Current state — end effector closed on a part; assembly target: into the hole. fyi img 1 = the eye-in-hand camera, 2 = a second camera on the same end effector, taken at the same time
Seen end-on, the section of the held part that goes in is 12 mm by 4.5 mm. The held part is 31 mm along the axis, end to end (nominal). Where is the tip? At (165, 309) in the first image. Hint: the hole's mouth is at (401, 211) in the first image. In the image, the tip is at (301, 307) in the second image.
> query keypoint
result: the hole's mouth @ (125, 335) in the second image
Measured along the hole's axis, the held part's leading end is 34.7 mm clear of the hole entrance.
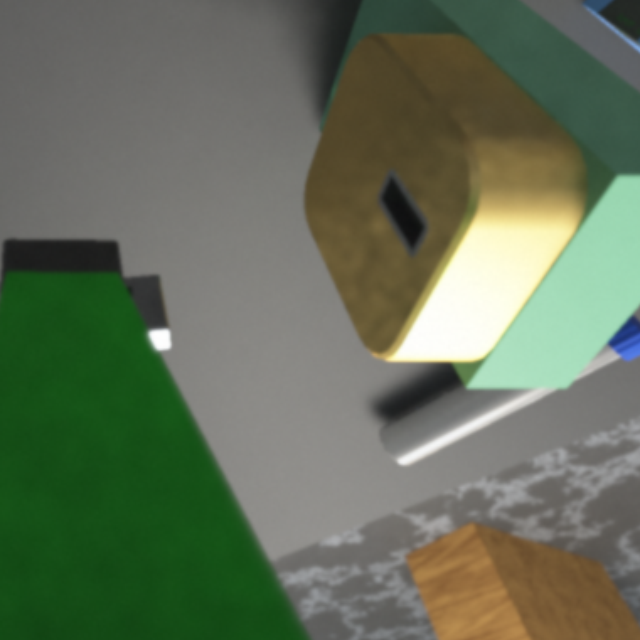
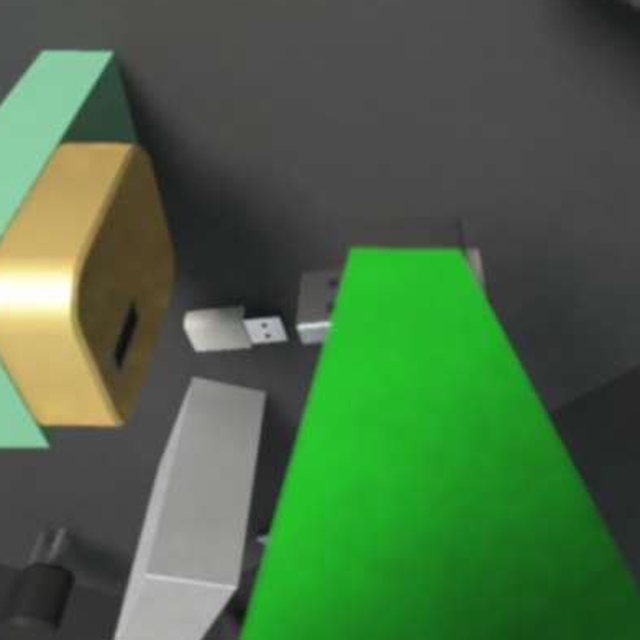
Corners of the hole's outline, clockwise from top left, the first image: (391, 174), (425, 226), (412, 251), (380, 198)
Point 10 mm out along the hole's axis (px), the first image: (336, 211)
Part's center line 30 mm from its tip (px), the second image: (480, 289)
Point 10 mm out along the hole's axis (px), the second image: (178, 336)
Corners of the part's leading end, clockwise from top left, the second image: (301, 272), (307, 289), (302, 344), (296, 327)
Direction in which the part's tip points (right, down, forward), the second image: [-0.99, 0.11, 0.08]
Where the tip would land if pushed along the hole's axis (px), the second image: (94, 305)
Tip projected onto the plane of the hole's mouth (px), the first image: (381, 311)
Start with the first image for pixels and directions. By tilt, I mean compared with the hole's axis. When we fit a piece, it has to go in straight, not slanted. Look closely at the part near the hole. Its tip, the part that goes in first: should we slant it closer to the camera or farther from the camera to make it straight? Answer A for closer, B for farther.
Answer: B
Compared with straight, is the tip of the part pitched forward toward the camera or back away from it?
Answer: The tip is pitched forward toward the camera.
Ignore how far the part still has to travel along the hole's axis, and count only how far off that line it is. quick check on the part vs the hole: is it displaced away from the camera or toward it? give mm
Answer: away from the camera, 7 mm
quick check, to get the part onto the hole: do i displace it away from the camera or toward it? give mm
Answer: toward the camera, 7 mm
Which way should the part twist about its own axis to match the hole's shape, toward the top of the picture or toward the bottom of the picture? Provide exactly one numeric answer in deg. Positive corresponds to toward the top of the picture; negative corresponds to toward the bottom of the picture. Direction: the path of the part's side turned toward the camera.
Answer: 0
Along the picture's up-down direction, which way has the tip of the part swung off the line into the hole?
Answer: Upward
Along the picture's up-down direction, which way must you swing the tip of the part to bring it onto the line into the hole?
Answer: Downward
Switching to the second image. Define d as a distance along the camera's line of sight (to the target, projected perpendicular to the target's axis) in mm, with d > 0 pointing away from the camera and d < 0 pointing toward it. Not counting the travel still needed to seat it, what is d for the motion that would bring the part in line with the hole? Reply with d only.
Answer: 16
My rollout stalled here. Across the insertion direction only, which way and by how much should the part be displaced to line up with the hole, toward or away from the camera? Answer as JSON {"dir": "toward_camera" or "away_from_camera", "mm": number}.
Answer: {"dir": "away_from_camera", "mm": 16}
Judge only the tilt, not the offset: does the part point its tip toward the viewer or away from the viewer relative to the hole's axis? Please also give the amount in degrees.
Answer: Away, 7°
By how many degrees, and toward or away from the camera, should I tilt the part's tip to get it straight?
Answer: 7 degrees, toward the camera.
